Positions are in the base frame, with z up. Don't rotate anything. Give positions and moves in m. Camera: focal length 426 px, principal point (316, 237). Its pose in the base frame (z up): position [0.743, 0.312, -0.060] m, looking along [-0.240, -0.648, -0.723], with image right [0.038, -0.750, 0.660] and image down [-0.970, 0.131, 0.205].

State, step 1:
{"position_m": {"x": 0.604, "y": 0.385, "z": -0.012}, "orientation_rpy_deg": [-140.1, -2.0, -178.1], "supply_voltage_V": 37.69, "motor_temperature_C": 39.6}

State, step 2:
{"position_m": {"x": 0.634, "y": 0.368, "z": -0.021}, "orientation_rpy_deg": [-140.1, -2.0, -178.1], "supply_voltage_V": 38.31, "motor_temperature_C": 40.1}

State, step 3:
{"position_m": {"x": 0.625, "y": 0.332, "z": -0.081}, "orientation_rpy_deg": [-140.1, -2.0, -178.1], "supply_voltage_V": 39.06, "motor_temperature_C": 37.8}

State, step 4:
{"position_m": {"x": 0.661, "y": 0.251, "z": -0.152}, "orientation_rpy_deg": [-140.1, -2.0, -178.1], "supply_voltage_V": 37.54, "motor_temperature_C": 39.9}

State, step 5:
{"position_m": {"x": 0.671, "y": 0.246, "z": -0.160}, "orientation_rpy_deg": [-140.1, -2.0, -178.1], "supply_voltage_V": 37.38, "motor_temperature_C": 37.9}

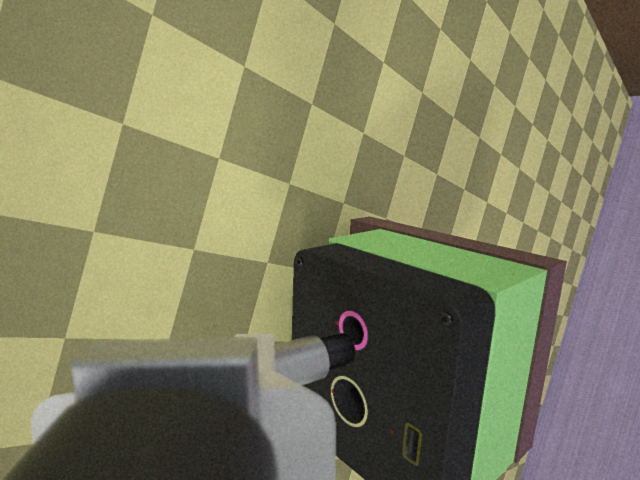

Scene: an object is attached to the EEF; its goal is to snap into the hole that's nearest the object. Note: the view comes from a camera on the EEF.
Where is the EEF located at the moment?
{"x": 0.671, "y": 0.246, "z": -0.160}
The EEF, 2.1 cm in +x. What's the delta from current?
{"x": 0.021, "y": 0.000, "z": 0.000}
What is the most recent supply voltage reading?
37.38 V
